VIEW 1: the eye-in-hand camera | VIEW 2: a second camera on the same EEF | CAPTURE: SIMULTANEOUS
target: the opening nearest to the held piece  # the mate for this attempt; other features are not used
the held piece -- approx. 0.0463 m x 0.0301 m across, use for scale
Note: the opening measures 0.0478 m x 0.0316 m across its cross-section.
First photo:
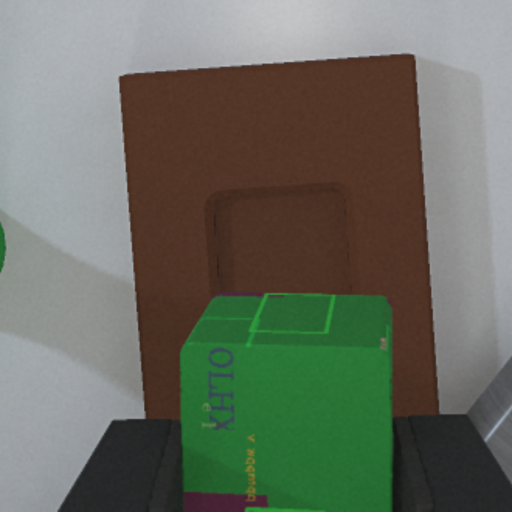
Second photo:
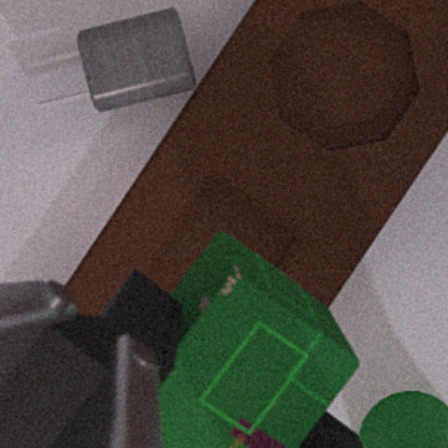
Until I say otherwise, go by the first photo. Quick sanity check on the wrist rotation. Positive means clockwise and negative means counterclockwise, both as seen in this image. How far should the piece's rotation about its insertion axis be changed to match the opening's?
-3°
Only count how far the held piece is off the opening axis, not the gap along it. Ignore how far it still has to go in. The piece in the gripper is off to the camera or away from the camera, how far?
Away from the camera, 3.4 mm.
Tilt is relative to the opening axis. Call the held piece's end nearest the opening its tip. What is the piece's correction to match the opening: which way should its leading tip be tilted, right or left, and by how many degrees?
Left, 7 degrees
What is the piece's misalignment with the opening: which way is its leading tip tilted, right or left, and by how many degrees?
Right, 7 degrees
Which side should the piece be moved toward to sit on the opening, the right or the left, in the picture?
left
